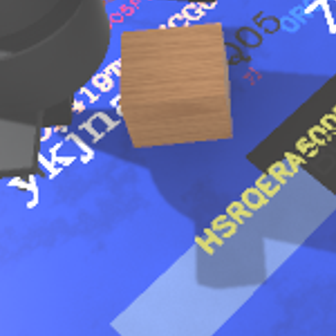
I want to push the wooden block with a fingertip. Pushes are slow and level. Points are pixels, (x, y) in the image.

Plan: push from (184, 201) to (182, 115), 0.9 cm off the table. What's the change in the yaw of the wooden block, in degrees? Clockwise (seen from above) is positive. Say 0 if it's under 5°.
0
